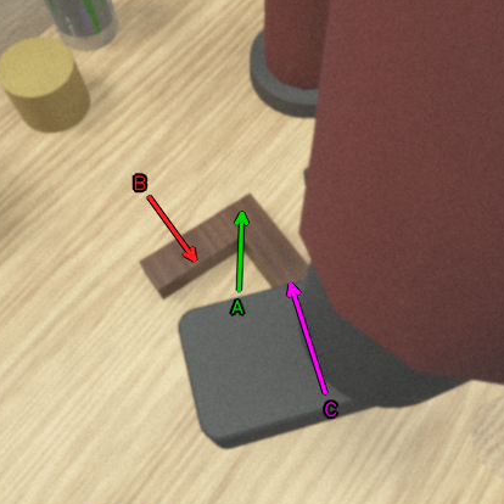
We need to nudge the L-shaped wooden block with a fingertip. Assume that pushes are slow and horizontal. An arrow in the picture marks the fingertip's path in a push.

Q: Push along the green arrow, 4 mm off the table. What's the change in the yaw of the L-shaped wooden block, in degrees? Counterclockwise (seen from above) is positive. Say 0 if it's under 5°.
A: -20
